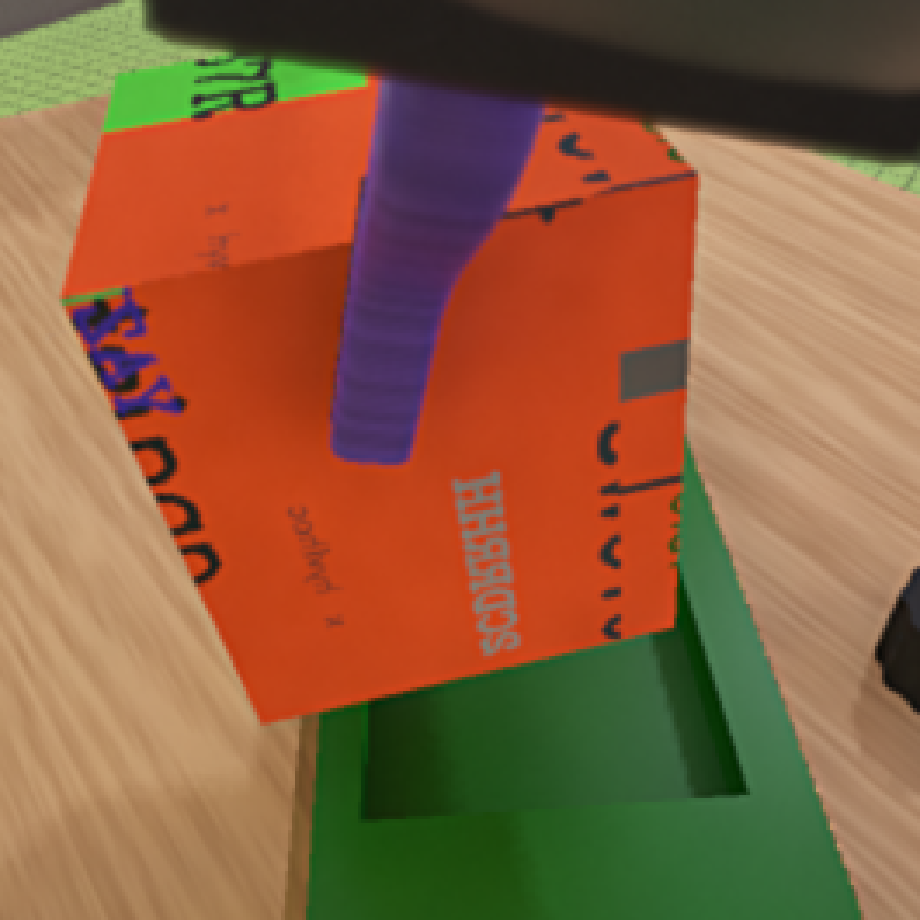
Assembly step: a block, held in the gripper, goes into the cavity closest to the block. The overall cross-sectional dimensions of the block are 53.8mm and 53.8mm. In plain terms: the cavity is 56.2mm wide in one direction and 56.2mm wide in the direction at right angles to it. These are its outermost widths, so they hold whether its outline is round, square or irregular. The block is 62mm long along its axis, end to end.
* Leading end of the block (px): [436, 529]
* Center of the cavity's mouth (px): [534, 649]
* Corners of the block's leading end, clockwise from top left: [251, 452], [562, 386], [673, 627], [261, 725]
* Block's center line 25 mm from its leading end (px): [410, 396]
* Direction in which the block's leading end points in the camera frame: [0.10, 0.74, 0.67]
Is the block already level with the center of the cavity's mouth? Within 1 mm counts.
No
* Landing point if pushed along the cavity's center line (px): [441, 640]
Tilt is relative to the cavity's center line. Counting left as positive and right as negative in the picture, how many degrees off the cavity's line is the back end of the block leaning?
6°
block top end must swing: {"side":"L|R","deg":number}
{"side":"R","deg":6}
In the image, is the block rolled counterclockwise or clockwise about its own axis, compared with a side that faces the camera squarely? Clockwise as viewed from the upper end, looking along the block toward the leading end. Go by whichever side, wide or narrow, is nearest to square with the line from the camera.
Counterclockwise
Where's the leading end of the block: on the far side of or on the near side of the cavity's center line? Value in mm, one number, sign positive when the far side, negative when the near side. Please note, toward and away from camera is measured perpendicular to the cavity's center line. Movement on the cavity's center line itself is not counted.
+1.8
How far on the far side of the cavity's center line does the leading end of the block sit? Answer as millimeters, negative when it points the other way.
+1.8
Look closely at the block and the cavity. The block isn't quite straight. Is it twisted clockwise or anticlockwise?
anticlockwise
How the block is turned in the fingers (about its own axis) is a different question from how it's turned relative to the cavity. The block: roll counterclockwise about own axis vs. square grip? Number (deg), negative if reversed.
+8
